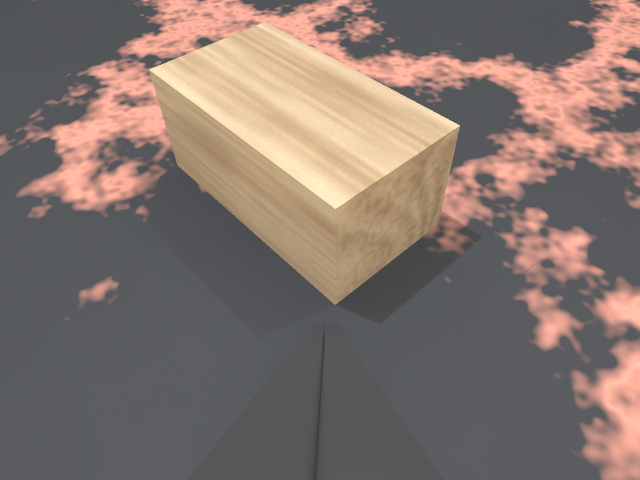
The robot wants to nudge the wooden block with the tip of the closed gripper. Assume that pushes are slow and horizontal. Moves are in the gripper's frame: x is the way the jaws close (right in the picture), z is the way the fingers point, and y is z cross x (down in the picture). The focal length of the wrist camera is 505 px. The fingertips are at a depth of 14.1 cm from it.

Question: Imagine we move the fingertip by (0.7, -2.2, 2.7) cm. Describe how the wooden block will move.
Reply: It slides, and turns counterclockwise by about 10° (seen from above).
